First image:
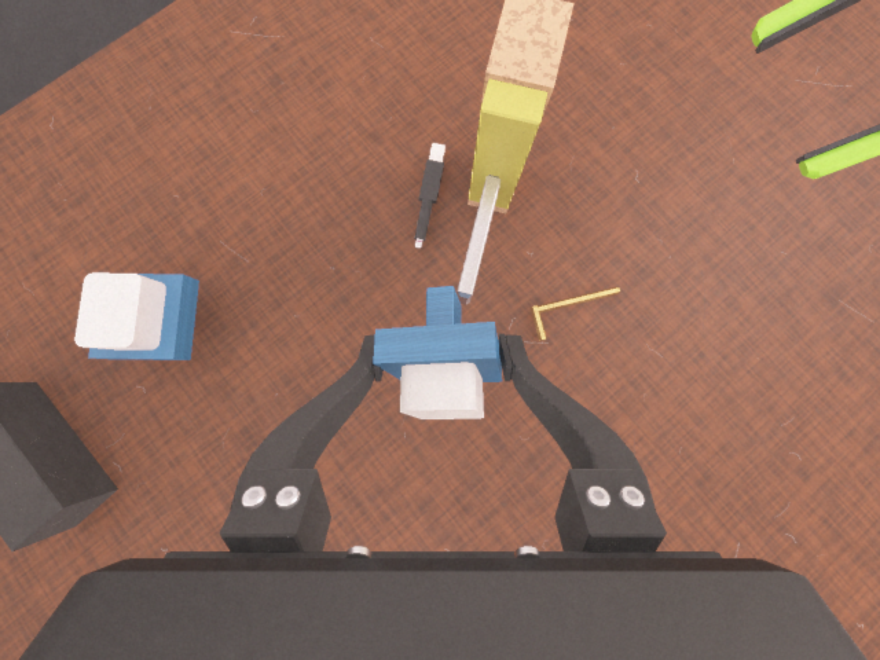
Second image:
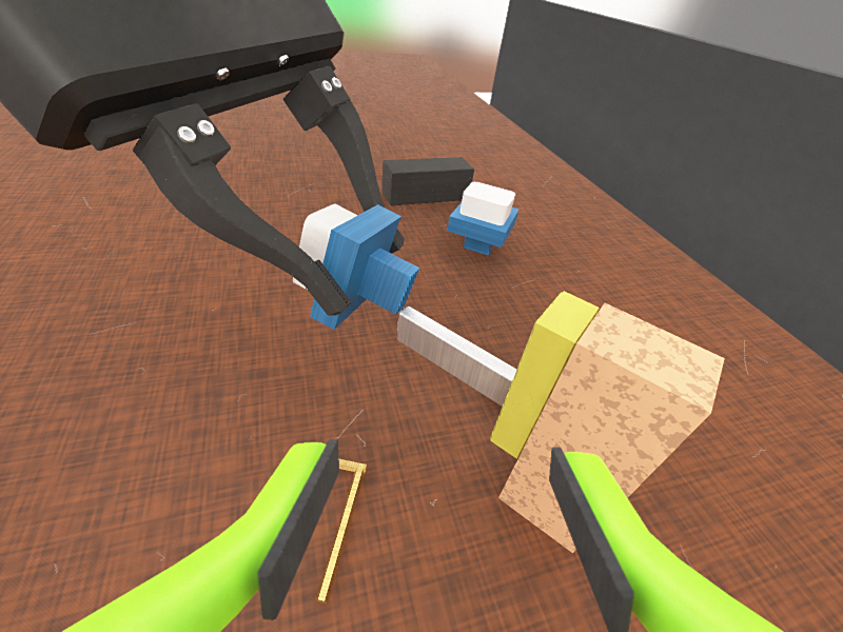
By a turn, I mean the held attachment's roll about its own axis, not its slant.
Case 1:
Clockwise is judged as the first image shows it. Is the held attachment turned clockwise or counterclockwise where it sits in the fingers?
Counterclockwise
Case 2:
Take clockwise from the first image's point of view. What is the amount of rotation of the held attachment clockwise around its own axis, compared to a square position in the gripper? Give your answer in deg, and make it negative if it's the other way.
-11
